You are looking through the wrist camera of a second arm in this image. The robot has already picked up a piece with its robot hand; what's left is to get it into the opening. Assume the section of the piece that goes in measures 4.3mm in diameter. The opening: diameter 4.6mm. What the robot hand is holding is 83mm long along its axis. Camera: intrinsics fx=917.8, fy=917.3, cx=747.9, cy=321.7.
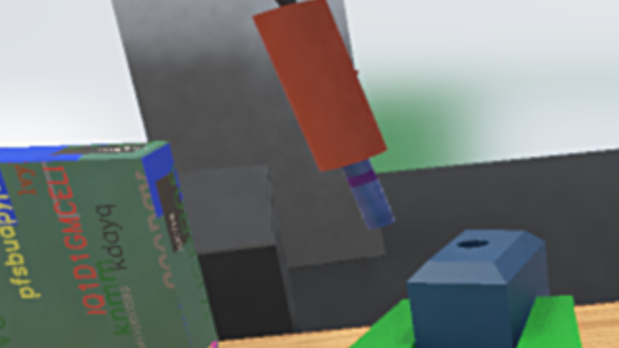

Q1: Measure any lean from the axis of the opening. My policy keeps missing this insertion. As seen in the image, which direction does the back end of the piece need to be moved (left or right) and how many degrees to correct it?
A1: Right, 14 degrees
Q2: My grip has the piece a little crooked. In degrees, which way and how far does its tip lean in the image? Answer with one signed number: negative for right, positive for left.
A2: -14°
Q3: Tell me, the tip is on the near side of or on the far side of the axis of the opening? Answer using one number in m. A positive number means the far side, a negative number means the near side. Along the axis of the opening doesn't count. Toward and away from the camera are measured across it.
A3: 0.0136
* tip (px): (381, 224)
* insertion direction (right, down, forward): [0.00, 0.93, 0.37]
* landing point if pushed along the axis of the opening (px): (382, 228)
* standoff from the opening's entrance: 0.0006 m
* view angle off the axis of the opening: 74 deg
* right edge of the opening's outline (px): (488, 242)
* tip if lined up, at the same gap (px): (472, 239)
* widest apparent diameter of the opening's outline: 31 px
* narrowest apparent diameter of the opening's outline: 8 px
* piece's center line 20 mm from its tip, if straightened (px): (362, 96)
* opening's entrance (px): (473, 243)
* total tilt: 15 deg
